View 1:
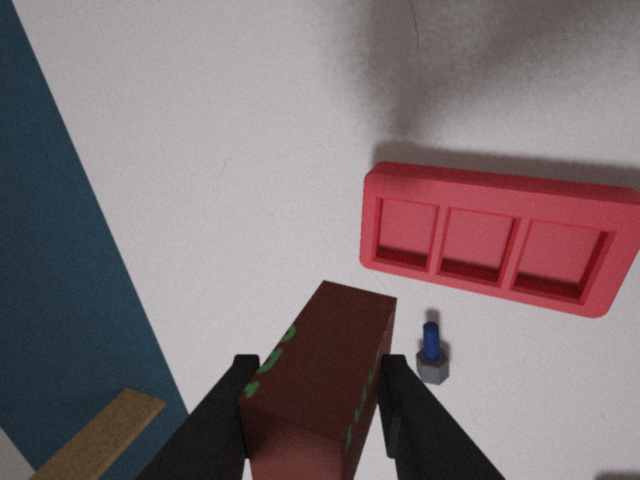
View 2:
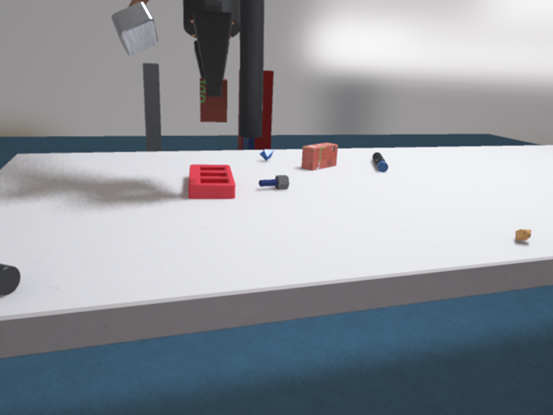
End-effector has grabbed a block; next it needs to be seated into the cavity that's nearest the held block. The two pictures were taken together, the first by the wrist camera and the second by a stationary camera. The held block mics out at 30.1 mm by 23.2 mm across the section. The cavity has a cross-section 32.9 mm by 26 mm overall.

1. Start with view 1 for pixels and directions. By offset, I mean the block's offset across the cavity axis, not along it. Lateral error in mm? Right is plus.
-1 mm

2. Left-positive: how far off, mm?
1 mm
